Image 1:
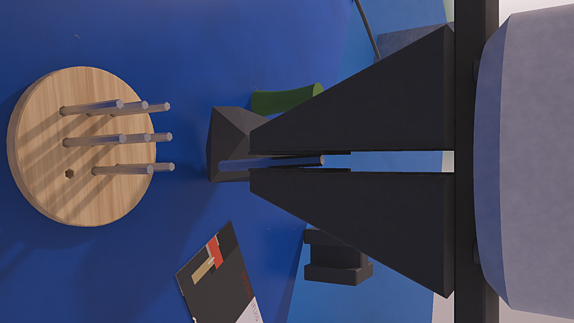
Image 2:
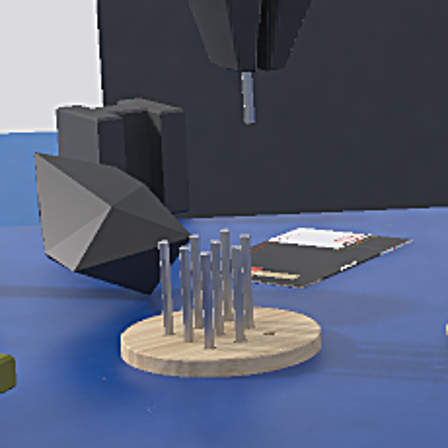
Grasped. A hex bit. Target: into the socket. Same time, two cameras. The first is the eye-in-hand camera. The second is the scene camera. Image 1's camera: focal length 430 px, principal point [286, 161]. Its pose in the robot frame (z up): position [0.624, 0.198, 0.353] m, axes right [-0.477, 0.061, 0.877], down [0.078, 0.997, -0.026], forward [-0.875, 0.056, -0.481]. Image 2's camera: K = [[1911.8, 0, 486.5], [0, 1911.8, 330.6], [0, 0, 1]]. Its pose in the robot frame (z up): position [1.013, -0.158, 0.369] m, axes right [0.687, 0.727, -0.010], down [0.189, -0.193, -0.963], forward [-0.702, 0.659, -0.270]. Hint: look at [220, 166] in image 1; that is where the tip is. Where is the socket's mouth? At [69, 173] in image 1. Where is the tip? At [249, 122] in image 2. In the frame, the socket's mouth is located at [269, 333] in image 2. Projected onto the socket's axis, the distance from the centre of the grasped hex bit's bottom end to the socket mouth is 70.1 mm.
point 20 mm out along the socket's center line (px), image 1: [104, 173]
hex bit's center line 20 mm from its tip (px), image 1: [274, 162]
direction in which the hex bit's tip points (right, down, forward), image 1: [-0.87, 0.06, 0.48]
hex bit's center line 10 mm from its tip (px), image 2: [247, 91]
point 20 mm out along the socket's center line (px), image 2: [267, 275]
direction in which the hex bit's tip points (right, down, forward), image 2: [0.03, 0.96, 0.29]
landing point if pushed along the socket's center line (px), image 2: [259, 331]
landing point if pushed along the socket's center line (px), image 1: [80, 170]
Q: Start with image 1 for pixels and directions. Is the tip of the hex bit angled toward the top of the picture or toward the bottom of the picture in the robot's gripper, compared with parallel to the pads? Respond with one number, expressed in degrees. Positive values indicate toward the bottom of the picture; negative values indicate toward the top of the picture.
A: 3
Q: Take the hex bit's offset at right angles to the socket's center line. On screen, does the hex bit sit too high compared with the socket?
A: Yes
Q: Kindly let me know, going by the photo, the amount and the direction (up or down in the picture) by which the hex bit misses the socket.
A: Up, 1.4 mm
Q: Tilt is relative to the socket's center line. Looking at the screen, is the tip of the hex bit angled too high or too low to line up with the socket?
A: Too low
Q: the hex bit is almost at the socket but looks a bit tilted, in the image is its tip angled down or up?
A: its tip is angled down.
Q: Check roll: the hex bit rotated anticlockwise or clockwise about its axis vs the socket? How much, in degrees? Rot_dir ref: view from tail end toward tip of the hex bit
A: Unclear from this view: probably between 13 degrees clockwise and 15 degrees anticlockwise. A closer look or another angle would help.
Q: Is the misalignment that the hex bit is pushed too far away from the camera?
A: Yes
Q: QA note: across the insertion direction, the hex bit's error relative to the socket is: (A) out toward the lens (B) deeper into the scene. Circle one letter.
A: B
